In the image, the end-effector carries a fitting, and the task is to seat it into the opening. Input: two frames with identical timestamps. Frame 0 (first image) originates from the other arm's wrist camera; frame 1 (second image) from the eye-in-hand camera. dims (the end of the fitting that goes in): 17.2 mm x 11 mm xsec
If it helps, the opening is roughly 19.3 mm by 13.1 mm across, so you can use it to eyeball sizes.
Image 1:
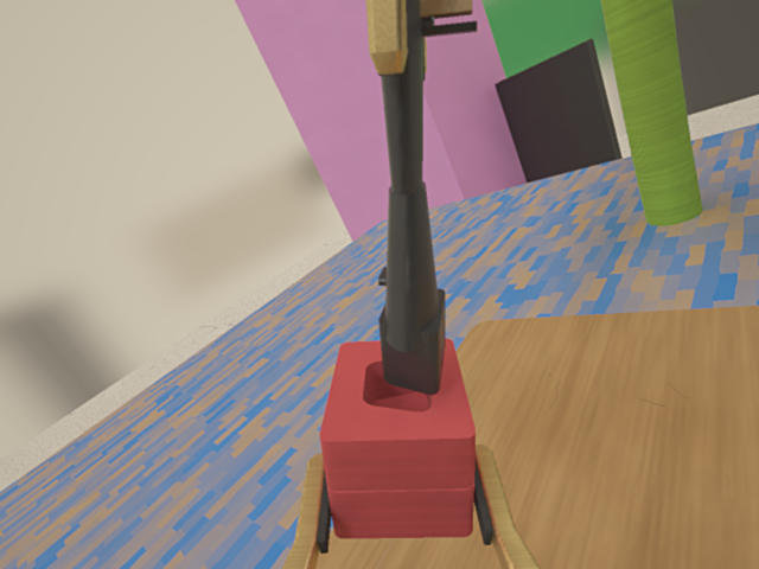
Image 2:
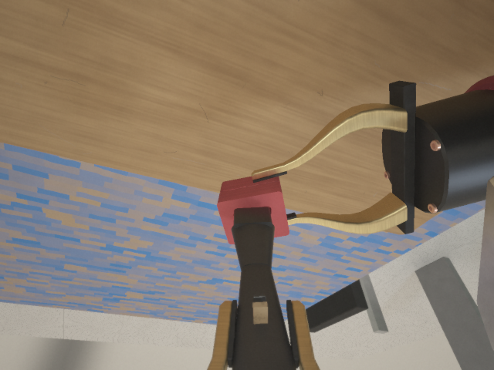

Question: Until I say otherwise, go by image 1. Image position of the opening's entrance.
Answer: (396, 381)
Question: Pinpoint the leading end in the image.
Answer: (415, 366)
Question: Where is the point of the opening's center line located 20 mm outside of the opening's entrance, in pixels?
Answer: (391, 290)
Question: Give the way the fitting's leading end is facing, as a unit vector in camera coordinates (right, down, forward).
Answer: [0.07, 0.90, 0.42]
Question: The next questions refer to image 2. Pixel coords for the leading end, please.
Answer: (252, 216)
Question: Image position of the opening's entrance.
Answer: (254, 219)
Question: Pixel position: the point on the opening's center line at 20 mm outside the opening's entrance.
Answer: (254, 244)
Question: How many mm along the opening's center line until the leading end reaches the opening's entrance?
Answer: 3.2 mm
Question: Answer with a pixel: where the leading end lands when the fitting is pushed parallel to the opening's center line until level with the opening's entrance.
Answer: (252, 213)
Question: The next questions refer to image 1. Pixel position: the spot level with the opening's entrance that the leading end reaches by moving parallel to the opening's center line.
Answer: (415, 379)
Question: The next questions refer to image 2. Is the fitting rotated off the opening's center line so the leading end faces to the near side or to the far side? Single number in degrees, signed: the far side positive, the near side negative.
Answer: 0.2
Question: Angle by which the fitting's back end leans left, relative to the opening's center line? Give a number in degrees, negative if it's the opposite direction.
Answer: -2.6
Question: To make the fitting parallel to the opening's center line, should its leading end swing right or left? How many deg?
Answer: 2.6° right
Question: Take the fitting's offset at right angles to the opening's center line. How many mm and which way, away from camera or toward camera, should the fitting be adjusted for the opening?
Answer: 3.8 mm away from the camera.
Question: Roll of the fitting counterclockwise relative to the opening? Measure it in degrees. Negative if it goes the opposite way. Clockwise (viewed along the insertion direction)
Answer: -10.1
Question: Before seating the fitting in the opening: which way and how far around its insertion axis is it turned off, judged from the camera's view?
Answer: clockwise 10.1°
